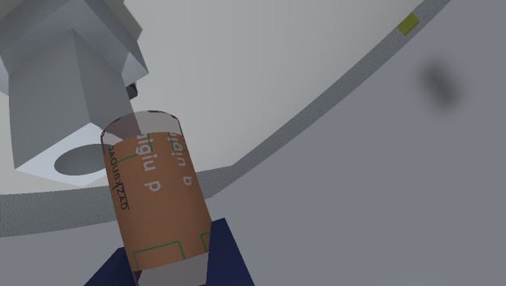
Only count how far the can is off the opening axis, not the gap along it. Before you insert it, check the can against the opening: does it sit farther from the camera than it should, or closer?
Closer
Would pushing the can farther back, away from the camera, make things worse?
No
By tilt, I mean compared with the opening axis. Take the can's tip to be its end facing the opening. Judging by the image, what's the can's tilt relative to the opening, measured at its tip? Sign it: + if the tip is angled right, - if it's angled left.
6°
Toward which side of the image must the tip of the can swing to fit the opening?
Left
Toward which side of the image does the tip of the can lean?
Right
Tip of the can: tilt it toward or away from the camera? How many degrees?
Away, 3°
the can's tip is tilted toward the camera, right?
yes
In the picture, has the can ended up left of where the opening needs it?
No
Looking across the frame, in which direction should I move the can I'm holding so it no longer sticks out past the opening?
To the left.
